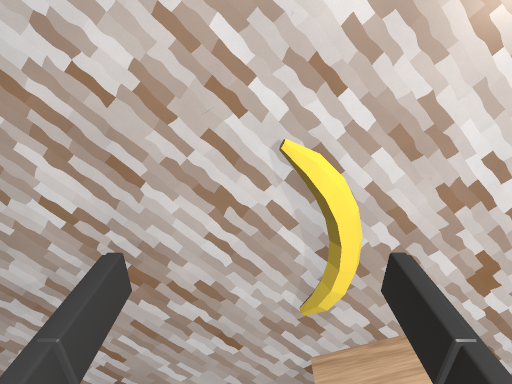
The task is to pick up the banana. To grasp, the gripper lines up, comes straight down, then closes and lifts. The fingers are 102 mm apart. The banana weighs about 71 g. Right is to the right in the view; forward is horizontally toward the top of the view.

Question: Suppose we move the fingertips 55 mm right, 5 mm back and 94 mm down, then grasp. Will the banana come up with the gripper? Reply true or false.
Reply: false
